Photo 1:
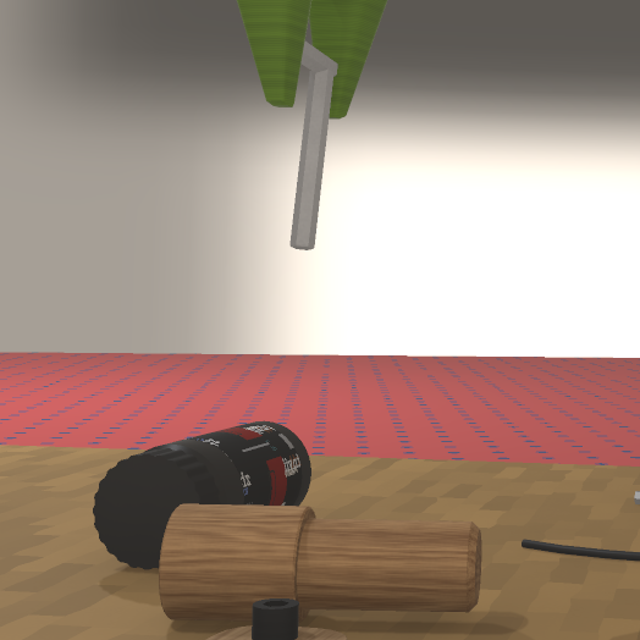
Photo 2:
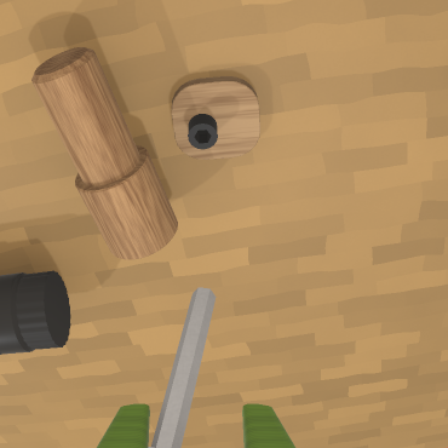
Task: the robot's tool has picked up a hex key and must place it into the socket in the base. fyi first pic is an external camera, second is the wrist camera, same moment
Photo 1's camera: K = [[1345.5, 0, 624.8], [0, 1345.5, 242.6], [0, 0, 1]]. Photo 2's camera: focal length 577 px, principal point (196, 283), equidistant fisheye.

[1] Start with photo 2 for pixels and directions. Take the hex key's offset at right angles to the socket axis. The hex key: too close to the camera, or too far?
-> Too close
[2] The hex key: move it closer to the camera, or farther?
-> Farther
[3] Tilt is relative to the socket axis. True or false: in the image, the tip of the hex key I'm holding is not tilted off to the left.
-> True
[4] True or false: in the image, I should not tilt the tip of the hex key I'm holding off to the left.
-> False
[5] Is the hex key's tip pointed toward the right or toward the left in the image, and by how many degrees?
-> Toward the right, 11°
